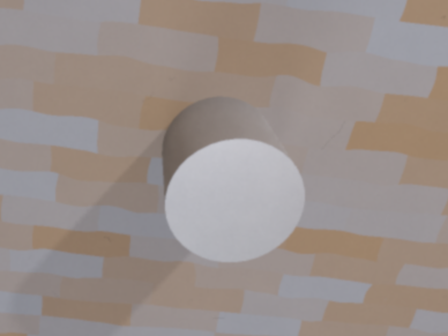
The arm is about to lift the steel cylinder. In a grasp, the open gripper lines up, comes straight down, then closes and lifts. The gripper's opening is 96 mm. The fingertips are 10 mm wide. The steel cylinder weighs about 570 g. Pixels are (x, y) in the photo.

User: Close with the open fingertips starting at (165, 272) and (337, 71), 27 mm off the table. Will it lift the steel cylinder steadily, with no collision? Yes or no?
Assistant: Yes
